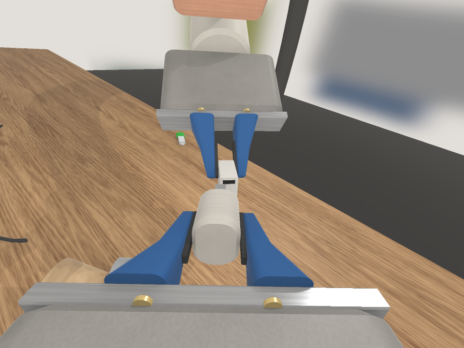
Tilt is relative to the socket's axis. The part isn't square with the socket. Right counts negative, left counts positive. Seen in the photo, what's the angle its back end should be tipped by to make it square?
-5°

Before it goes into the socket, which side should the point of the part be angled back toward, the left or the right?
It should be angled back toward the left.

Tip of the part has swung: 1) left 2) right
2

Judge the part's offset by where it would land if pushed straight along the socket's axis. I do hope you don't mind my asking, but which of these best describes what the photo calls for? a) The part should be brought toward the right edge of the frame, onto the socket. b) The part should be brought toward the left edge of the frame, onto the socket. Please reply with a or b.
a

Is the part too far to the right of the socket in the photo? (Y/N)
N

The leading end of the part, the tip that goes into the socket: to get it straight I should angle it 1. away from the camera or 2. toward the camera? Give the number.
2
